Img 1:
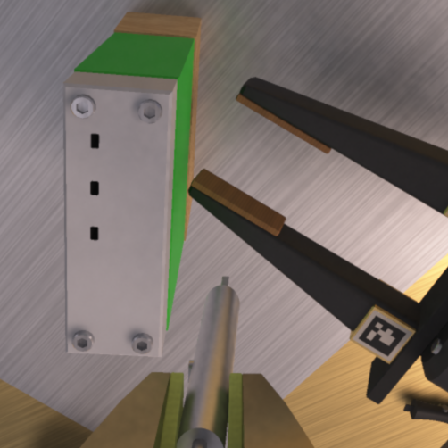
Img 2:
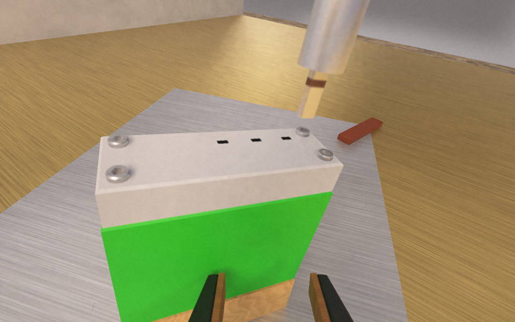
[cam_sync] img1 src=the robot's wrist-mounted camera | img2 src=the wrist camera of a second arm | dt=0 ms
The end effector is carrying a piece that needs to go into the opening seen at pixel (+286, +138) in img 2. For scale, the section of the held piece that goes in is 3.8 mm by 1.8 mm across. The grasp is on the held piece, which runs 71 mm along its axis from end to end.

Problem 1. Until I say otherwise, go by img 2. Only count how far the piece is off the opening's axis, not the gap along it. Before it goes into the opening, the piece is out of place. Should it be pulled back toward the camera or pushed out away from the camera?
Pushed out
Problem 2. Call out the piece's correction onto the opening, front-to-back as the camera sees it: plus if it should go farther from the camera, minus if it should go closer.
+43.2 mm
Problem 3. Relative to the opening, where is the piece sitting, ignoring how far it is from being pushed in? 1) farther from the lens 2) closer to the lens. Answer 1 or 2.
2
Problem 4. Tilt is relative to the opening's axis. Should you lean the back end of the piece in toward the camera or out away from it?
toward
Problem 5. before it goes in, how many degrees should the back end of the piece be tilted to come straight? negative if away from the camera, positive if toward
+4°
